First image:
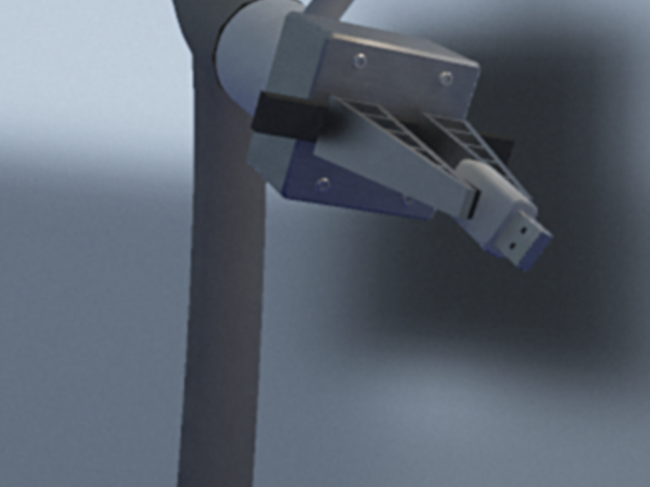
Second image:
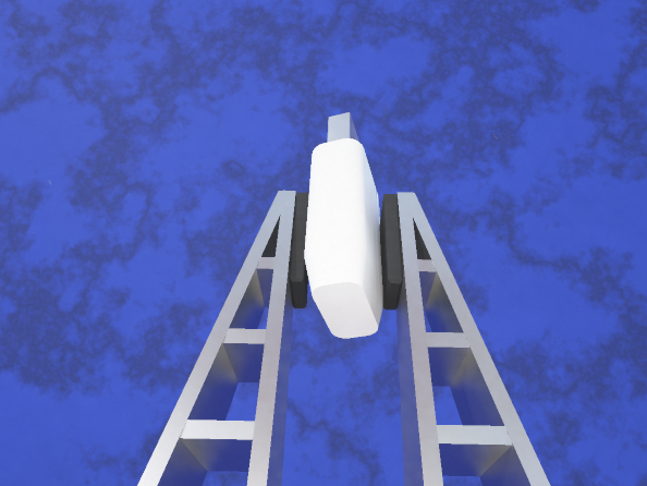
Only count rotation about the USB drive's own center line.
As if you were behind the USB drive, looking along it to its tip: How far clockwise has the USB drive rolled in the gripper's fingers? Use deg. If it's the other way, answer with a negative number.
-16
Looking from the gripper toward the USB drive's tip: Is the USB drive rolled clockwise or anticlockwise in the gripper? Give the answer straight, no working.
Anticlockwise
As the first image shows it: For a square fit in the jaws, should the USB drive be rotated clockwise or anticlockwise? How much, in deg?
16° anticlockwise
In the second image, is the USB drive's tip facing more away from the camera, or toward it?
Away
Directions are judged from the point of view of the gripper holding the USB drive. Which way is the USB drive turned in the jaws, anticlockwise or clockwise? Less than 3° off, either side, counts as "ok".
Anticlockwise
